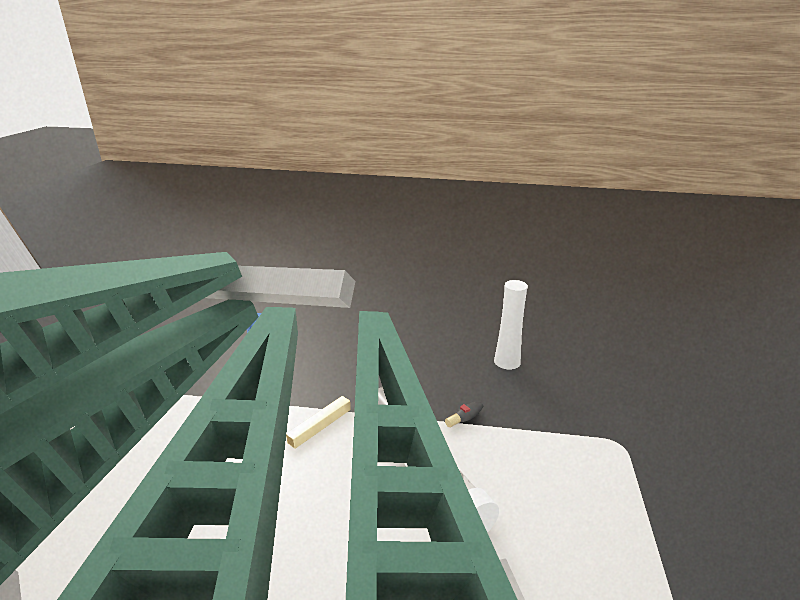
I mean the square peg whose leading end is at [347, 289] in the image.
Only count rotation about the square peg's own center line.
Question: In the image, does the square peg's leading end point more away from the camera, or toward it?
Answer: Toward

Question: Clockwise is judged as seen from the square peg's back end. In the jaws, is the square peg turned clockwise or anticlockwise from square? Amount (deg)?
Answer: 32° clockwise
